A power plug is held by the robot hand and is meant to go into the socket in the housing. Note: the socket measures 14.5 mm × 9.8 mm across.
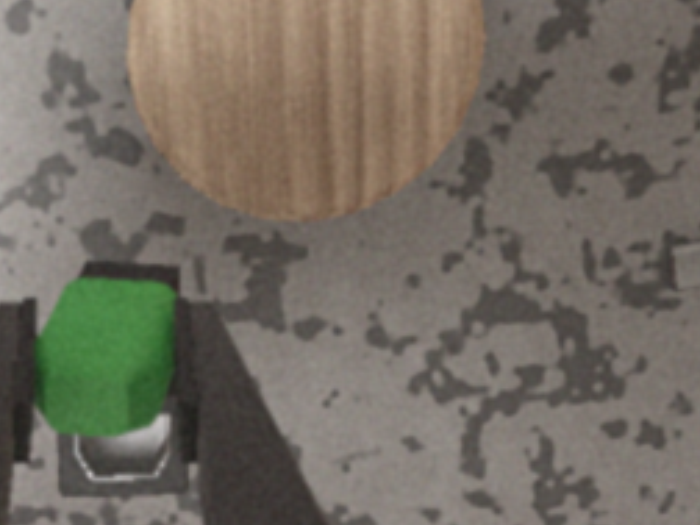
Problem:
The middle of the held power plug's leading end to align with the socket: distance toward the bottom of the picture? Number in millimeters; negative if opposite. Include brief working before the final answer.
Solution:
Leading end at (133, 290), socket at (122, 447)
Gap along the axis ≈ 19.3 mm
Pushed straight in, it lands at (130, 271)
Its miss has a component of 175.7 px toward the top of the picture
Scale that way ≈ 6.11 px/mm
Offset = 175.7 / 6.11 = 28.8 mm
Final answer: 28.8
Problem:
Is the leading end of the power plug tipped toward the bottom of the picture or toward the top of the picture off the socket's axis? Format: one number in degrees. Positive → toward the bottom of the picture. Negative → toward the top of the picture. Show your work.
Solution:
Leading end at (133, 290)
30 mm back along its center line: (91, 393)
If it were straight, that would be at (139, 327)
The difference has a component of 68.7 px toward the bottom of the picture
At about 7.8 px/mm, that's 68.7 / 7.8 = 8.8 mm
Its tail end leans asin(8.8 / 30) = 17° that way, so its leading end points toward the top of the picture
Final answer: -17
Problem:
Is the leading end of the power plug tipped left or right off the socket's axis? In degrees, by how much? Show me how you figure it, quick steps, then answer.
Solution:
Leading end at (133, 290)
30 mm back along its center line: (91, 393)
If it were straight, that would be at (139, 327)
The difference has a component of 47.3 px left
At about 7.95 px/mm, that's 47.3 / 7.95 = 5.9 mm
Its tail end leans asin(5.9 / 30) = 11° that way, so its leading end points right
Final answer: 11° right
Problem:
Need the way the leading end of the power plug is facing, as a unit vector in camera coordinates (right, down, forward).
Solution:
[0.20, -0.44, 0.88]
